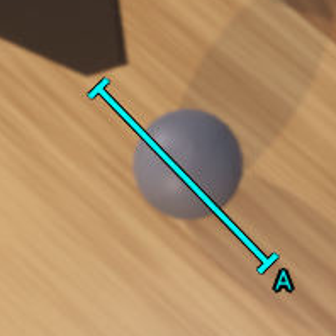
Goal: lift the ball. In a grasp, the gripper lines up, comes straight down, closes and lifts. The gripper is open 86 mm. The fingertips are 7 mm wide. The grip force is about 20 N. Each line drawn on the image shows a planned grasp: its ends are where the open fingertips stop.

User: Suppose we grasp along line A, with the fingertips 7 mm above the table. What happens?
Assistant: It's held firmly, and lifts cleanly.
